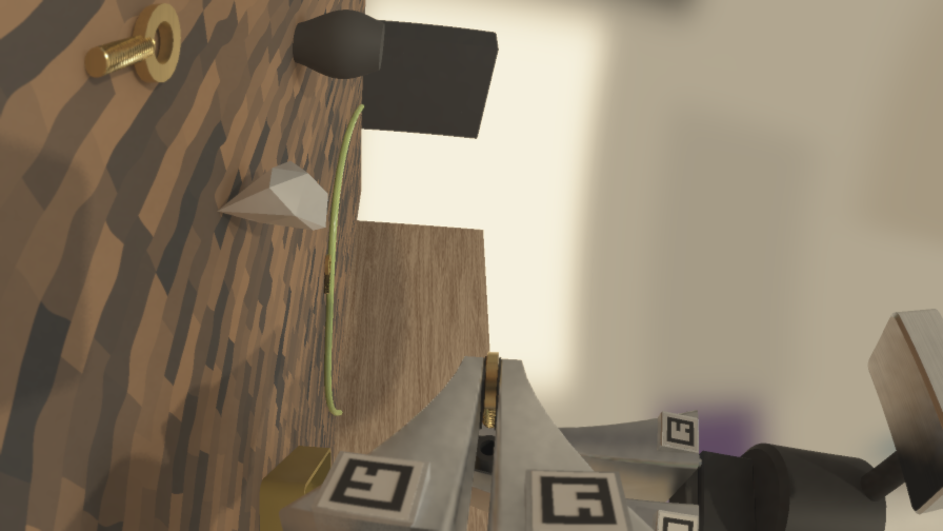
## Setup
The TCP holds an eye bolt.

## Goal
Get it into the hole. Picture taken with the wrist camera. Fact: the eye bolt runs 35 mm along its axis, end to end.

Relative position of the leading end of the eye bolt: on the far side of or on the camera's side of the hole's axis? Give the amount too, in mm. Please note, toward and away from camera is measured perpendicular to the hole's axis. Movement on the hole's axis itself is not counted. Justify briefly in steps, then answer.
Tip at (490, 421), hole at (489, 447)
Gap along the axis ≈ 12.0 mm
Pushed straight in, it lands at (489, 438)
Its miss has a component of 9.3 px away from the camera
Scale that way ≈ 2.28 px/mm
Offset = 9.3 / 2.28 = 4.1 mm
Answer: Far side, 4.1 mm

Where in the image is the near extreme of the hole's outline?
(488, 455)

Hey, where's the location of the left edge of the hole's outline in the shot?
(479, 447)

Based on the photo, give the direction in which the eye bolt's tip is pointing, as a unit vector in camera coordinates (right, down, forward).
[0.01, 0.75, 0.66]

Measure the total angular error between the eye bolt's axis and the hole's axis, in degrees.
1°
